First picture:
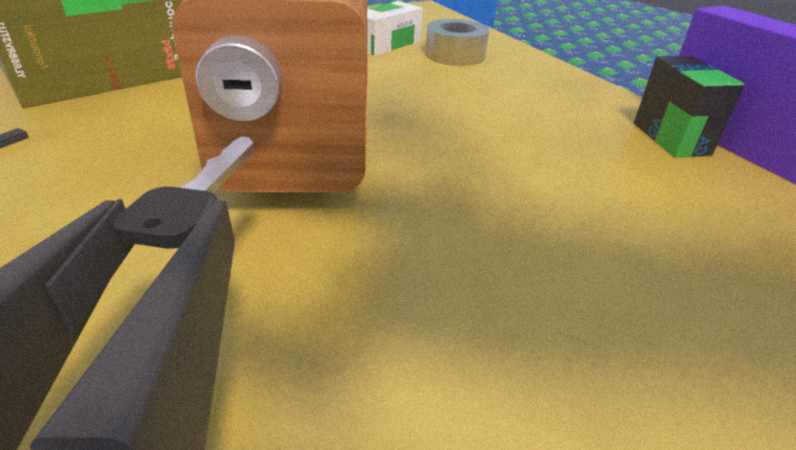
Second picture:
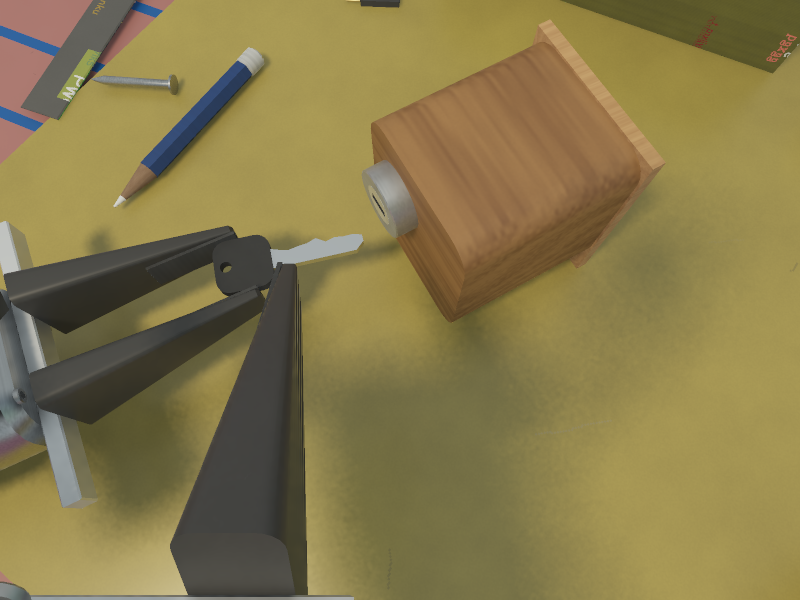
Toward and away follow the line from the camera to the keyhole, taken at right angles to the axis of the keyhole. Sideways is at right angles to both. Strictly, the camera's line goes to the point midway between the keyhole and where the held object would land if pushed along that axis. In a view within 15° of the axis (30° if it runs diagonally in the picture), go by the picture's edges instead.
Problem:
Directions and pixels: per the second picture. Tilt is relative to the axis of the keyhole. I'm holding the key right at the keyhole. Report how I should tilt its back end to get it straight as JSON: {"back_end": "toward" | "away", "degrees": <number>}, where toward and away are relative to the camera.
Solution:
{"back_end": "toward", "degrees": 6}
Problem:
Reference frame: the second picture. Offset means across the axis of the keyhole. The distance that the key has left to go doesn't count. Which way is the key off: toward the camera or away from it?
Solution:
Away from the camera, 12.8 mm.
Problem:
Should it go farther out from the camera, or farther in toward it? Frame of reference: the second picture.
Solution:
Farther in toward the camera, 12.8 mm.
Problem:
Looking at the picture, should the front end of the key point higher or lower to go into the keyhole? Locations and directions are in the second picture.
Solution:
higher
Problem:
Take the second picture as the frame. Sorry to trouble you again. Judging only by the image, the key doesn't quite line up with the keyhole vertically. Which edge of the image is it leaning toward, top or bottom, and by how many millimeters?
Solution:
Bottom, 7.9 mm
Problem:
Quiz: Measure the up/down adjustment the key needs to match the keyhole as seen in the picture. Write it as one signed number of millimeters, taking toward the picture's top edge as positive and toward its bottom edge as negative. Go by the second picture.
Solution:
+7.9 mm
